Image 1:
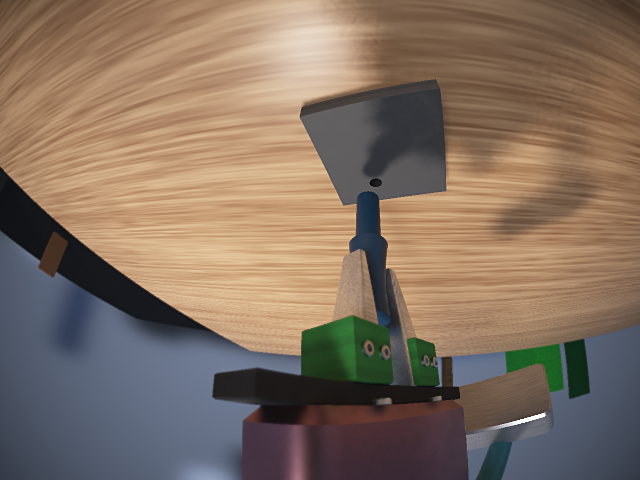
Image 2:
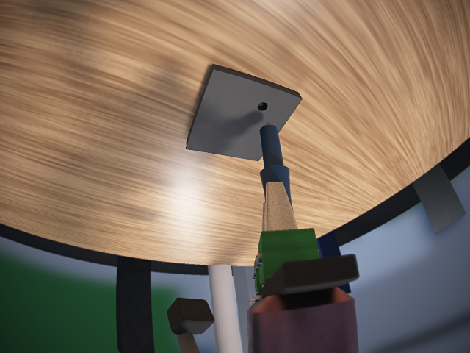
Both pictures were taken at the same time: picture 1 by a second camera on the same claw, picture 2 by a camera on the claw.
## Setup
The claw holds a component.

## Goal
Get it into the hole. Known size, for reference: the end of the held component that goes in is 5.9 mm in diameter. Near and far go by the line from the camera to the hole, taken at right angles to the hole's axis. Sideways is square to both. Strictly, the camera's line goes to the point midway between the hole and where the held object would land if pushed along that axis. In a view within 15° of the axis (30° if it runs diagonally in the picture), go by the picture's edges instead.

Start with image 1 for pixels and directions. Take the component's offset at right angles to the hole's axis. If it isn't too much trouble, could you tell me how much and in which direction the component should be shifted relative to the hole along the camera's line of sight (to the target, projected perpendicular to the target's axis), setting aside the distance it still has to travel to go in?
4 mm away from the camera
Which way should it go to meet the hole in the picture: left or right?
Right
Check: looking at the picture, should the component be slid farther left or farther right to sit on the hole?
Farther right
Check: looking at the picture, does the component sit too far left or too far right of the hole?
Too far left
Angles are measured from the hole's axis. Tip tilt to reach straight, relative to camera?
10° toward the camera.
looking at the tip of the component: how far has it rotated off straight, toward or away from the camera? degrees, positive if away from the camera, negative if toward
+10°
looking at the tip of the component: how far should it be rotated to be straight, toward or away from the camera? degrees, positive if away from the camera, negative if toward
-10°
